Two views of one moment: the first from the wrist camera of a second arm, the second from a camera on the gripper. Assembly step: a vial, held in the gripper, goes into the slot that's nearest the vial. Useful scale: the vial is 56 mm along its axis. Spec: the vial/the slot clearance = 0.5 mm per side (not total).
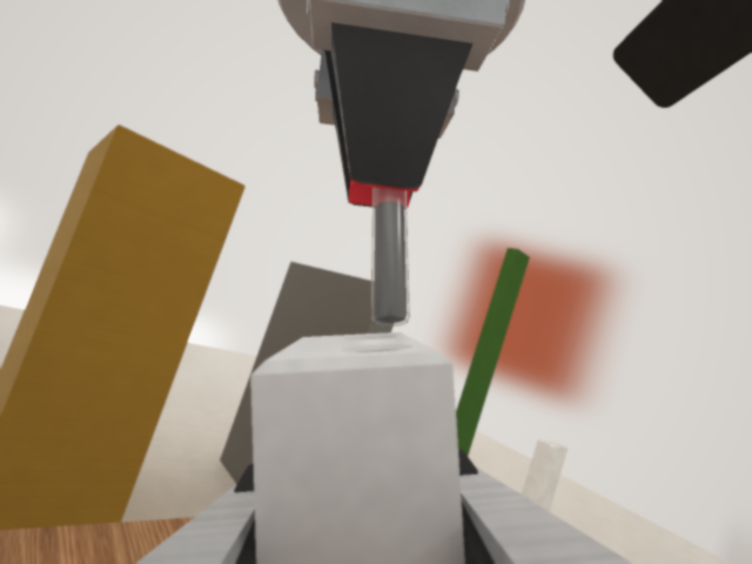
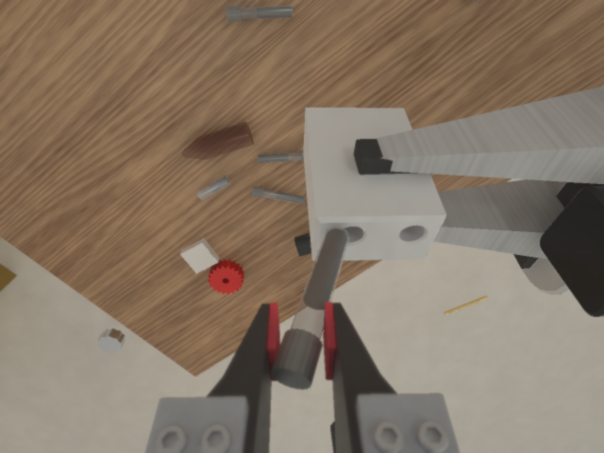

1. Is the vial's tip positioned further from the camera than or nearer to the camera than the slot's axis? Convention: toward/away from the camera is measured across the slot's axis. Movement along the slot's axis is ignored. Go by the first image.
Further

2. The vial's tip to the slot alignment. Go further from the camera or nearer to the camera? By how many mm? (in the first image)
6.5 mm nearer

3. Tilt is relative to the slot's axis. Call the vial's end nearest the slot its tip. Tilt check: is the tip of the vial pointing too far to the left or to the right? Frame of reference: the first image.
left

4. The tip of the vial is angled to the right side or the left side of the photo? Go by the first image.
It is angled to the left side.

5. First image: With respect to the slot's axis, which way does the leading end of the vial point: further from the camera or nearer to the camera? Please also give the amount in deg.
20 degrees nearer
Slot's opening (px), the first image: (370, 337)
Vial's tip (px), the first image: (390, 321)
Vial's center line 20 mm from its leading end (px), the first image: (389, 245)
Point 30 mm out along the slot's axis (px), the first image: (363, 201)
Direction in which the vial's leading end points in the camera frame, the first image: [-0.01, 0.92, -0.40]
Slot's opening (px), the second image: (351, 236)
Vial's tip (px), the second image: (337, 233)
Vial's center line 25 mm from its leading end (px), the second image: (320, 287)
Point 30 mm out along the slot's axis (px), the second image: (363, 307)
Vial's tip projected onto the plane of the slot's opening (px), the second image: (336, 227)
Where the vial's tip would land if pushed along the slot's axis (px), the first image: (391, 334)

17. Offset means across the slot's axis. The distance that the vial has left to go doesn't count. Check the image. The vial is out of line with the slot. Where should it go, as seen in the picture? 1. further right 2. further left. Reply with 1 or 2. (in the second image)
1

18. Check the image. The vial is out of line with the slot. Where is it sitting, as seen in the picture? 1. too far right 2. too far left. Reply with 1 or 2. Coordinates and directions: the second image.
2
